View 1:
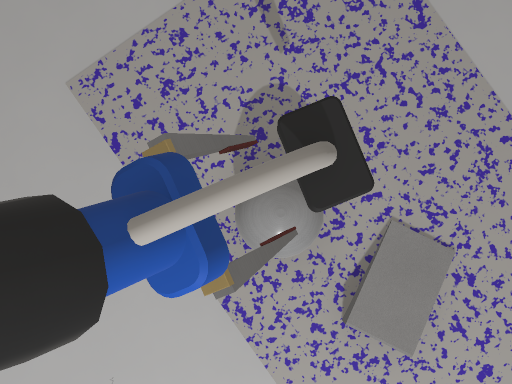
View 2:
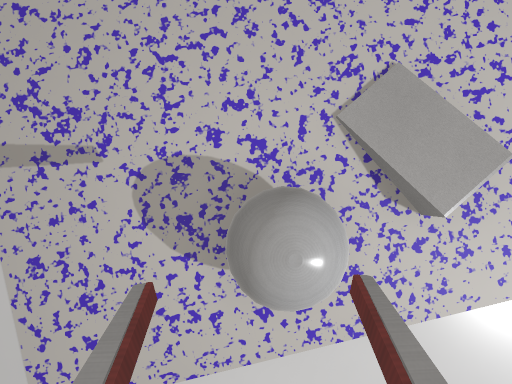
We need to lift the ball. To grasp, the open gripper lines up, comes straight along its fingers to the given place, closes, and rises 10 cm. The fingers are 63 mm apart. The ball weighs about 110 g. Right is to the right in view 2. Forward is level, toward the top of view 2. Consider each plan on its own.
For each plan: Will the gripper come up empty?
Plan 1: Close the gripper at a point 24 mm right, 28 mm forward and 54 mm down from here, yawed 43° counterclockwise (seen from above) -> Yes.
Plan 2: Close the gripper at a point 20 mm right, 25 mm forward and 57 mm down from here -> Yes.
